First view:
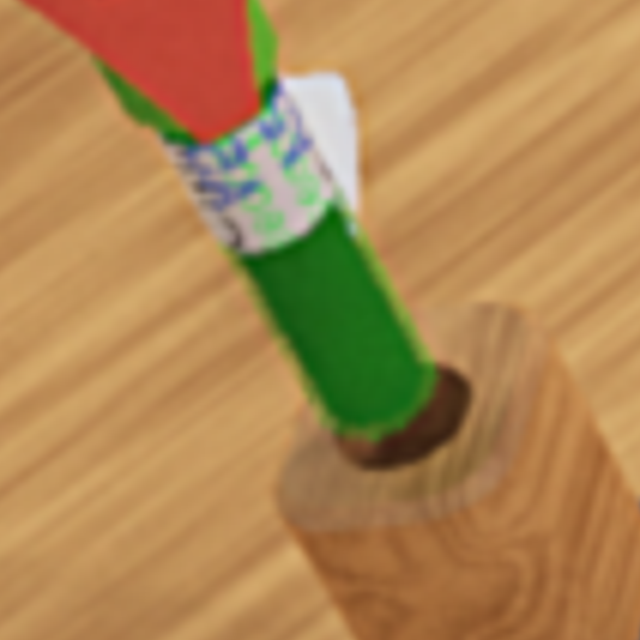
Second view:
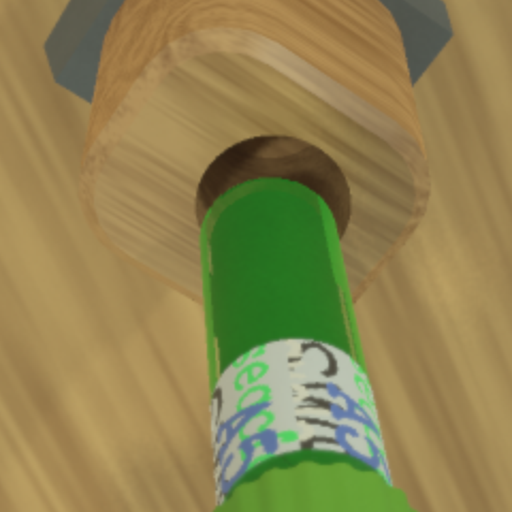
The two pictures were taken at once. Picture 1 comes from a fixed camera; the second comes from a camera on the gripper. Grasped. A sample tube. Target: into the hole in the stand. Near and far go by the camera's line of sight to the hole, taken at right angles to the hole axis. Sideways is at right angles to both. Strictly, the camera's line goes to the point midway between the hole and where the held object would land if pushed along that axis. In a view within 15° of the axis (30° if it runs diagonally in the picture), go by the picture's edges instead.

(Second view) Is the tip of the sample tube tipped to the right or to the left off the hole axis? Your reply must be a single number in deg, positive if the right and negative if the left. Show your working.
Tip at (267, 235)
30 mm back along its center line: (289, 388)
If it were straight, that would be at (271, 390)
The difference has a component of 17.6 px to the right
At about 10.56 px/mm, that's 17.6 / 10.56 = 1.7 mm
Its tail end leans asin(1.7 / 30) = 3° that way, so its tip points to the left
So: -3
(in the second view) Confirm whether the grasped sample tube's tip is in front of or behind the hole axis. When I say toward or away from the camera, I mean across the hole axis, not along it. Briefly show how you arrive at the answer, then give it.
The second view: tip at (267, 235), hole at (273, 206)
The first view: tip at (378, 394), hole at (404, 416)
Let g be the gap along the axis, d the offset away from the second view's camera, and s the offset to the right in the second view
s ≈ -0.7 mm
In the second view it looks 3.1 mm out along the axis: 0.47 g + 0.88 d = 3.1
In the first view it looks 3.7 mm out along the axis: 0.78 g - 0.03 d - 0.63 s = 3.7
Solving: g = 4.2 mm, d = 1.3 mm
So: Behind
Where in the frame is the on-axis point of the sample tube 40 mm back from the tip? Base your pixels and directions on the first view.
(248, 159)
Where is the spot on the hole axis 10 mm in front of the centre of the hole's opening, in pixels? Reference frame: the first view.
(371, 358)
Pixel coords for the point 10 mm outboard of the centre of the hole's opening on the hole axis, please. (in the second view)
(274, 251)
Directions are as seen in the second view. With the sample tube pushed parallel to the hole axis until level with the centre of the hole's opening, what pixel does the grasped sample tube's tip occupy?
(267, 217)
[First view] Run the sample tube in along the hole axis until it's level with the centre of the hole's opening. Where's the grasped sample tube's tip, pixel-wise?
(392, 419)
